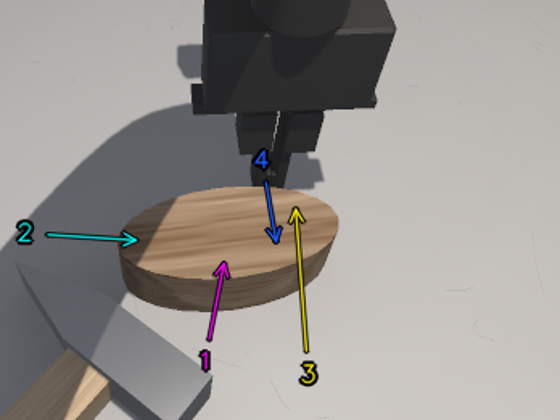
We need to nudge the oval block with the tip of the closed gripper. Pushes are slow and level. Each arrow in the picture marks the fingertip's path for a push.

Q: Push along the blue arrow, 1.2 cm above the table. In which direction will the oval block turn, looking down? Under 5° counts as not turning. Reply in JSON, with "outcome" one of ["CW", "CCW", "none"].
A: {"outcome": "CW"}
